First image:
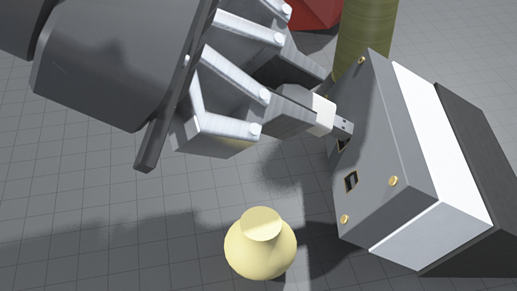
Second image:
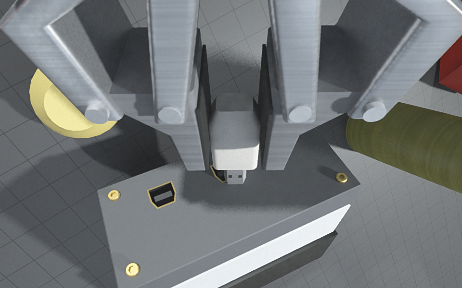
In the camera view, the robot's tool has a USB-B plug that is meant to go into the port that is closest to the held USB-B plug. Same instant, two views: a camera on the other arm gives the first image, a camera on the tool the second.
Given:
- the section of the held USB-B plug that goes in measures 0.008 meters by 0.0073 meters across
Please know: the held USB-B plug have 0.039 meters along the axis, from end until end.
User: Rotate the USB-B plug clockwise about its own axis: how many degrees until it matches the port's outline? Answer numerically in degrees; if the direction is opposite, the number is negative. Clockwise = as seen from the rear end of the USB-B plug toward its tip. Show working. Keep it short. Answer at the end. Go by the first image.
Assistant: Across its tip, its midline runs from (347, 139) to (349, 124)
Matched to the port, that would run from (349, 137) to (347, 125)
So it's rolled about 25° clockwise
Final answer: -25
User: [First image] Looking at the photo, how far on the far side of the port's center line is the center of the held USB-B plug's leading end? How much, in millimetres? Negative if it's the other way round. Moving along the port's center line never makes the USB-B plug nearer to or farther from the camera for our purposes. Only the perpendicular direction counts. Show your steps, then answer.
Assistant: The first image: tip at (348, 131), port at (343, 140)
The second image: tip at (235, 176), port at (225, 170)
Let g be the gap along the axis, d the offset away from the first image's camera, and s the offset downward in the first image
s ≈ -4.4 mm
In the first image it looks -0.1 mm out along the axis: 0.86 g + 0.51 d + 0.01 s = -0.1
In the second image it looks 3.4 mm across the axis (right is positive): 0.58 d - 0.82 s = 3.4
Solving: g = 0.1 mm, d = -0.4 mm
Final answer: -0.4
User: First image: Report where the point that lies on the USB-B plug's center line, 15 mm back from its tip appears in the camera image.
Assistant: (322, 118)
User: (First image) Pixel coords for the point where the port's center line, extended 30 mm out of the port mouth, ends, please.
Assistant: (290, 113)
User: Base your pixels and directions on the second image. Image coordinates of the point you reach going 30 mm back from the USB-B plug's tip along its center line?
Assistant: (234, 124)
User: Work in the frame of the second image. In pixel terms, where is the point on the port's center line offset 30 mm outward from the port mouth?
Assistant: (223, 118)
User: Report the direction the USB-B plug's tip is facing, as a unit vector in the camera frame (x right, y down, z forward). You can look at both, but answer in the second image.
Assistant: [0.02, 0.60, 0.80]
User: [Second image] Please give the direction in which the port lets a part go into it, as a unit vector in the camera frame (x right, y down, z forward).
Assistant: [0.01, 0.60, 0.80]
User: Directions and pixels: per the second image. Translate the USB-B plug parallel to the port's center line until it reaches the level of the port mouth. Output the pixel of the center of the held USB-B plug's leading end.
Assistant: (235, 176)
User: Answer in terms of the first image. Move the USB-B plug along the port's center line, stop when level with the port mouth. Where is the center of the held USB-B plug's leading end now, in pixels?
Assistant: (348, 131)
